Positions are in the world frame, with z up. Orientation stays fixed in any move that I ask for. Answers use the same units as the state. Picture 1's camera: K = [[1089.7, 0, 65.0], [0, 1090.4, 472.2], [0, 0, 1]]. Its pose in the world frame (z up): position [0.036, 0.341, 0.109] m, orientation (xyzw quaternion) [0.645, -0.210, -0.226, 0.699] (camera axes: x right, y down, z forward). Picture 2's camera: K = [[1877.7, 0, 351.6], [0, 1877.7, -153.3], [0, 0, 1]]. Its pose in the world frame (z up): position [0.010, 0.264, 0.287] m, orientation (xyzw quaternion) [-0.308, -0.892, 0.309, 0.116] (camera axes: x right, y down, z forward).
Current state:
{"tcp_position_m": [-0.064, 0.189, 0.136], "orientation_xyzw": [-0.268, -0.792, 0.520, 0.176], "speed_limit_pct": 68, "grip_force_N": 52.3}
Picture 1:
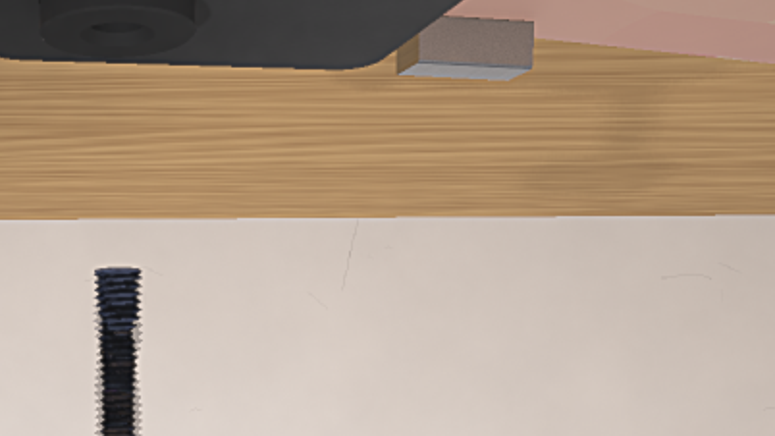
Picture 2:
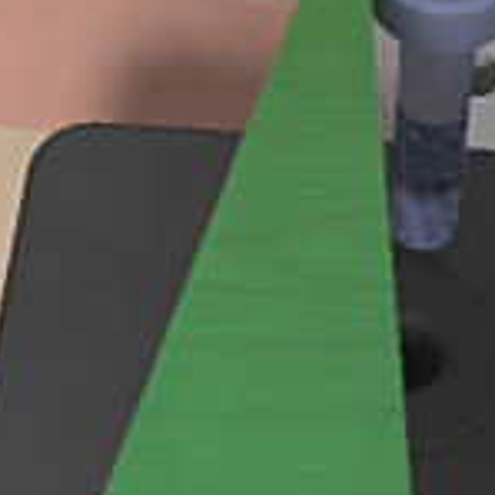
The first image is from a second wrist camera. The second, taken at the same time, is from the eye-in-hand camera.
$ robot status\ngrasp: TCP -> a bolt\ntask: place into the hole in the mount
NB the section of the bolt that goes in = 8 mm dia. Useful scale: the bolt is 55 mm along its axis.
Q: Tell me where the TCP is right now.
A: [-0.064, 0.189, 0.136]
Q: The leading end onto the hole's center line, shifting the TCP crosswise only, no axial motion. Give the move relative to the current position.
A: [0.000, 0.000, 0.000]
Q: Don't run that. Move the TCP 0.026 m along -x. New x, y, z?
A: [-0.090, 0.189, 0.136]
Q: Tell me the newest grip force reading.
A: 52.3 N
